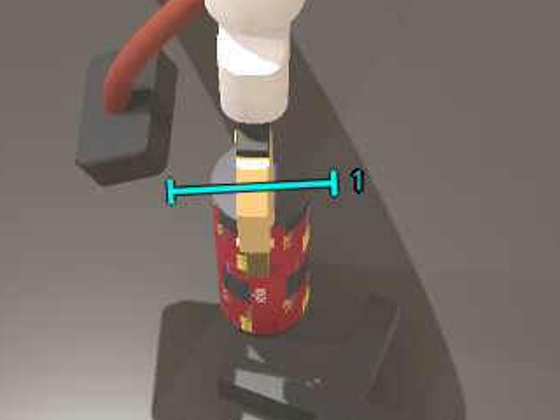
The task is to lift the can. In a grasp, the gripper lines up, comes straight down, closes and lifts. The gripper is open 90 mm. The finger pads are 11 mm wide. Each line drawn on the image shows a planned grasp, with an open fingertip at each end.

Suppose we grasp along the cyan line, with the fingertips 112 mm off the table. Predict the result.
It's held firmly, and lifts cleanly.
